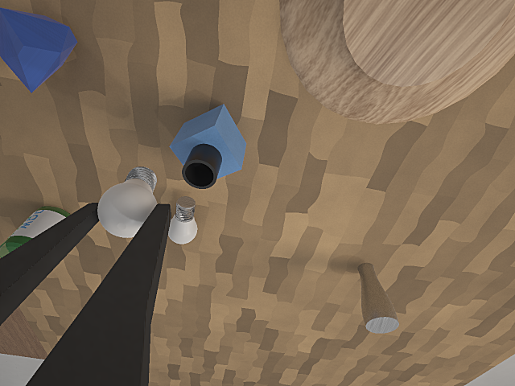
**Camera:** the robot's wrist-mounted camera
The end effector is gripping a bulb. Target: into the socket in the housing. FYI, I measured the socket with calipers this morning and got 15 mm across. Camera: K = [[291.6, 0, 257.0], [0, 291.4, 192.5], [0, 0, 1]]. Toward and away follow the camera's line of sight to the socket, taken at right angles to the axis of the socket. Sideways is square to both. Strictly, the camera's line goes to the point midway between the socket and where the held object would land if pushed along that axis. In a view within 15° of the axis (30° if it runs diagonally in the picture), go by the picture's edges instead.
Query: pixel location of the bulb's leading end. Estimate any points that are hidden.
[142, 178]
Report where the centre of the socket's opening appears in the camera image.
[199, 174]
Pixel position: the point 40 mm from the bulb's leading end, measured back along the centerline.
[121, 225]
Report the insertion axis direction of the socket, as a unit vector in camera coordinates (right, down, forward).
[0.06, -0.61, 0.79]
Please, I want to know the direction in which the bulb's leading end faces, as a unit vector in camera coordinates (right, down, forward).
[-0.13, -0.51, 0.85]
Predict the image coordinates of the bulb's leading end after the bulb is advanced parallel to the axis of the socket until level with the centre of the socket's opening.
[147, 170]
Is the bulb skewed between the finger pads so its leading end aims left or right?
left
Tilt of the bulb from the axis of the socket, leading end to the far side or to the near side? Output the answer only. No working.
far side
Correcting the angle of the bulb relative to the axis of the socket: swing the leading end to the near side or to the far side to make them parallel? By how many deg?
near side, 12°
